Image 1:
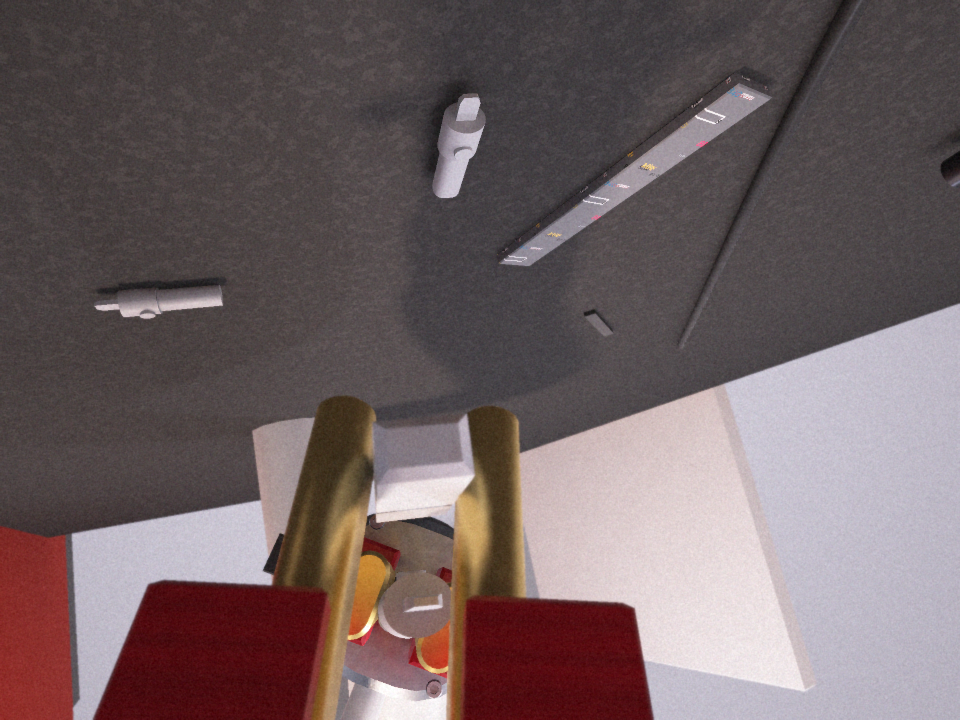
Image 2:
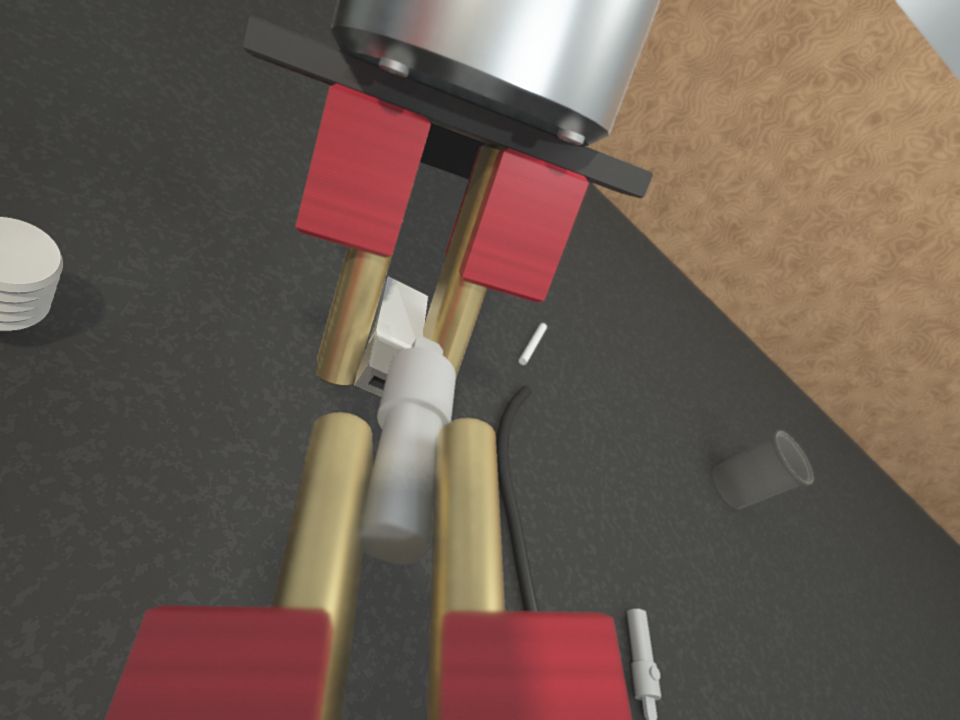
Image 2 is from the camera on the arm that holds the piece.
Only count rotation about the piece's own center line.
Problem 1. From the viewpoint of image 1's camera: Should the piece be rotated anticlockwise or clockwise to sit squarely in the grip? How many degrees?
24.7° clockwise
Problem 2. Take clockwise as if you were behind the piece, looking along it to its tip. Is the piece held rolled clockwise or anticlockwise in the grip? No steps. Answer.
Clockwise
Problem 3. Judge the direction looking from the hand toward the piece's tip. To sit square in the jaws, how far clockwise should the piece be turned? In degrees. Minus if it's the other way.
-24.7
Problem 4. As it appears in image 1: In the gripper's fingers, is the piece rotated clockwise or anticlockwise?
Anticlockwise
